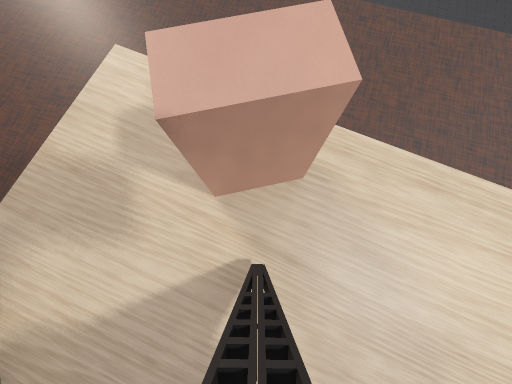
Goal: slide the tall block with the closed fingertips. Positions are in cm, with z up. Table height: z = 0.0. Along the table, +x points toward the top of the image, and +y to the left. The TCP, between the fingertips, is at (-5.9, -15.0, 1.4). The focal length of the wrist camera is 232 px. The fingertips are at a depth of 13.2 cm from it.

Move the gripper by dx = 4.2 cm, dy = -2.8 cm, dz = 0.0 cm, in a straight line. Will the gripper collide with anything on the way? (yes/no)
no

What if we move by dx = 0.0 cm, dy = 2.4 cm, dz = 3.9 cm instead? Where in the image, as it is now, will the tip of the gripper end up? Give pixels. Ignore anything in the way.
(198, 275)
